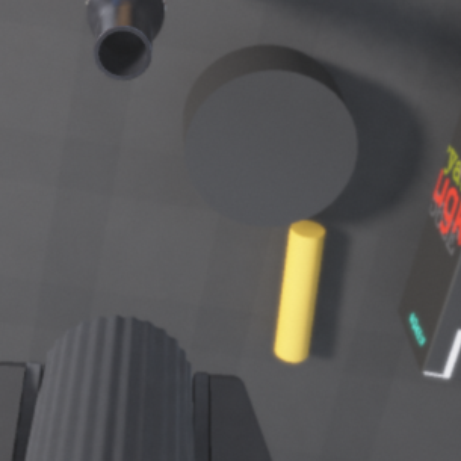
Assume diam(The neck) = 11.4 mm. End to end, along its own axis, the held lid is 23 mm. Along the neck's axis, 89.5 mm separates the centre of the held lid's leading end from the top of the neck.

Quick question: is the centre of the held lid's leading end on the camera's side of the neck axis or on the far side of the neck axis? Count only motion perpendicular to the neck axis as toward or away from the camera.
Far side

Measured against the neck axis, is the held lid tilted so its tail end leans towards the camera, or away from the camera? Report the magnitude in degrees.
0 deg

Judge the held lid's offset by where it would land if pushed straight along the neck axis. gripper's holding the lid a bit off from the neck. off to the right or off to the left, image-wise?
to the right
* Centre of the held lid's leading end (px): (117, 379)
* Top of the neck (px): (122, 53)
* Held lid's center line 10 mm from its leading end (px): (112, 441)
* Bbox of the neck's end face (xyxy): [93, 25, 152, 80]
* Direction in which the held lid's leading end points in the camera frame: [0.02, -0.32, 0.95]
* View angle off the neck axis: 21 deg
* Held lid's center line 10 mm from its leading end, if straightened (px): (114, 440)
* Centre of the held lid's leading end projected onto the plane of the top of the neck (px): (132, 80)
